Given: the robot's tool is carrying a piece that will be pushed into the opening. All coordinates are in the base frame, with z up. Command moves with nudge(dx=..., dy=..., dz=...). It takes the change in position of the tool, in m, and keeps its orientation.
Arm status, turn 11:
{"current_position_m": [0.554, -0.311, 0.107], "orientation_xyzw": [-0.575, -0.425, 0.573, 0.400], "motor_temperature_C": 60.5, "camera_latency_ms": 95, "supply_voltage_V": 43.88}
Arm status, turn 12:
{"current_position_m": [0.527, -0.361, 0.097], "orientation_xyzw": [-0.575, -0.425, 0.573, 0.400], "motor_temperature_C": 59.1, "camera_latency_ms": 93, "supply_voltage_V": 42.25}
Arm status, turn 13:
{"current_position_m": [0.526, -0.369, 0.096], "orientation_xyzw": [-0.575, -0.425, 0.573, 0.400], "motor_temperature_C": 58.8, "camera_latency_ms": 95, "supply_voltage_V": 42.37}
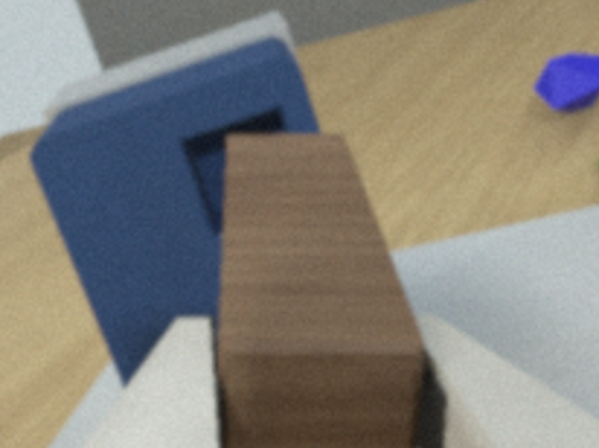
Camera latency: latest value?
95 ms
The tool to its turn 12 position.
nudge(dx=0.001, dy=0.008, dz=0.001)
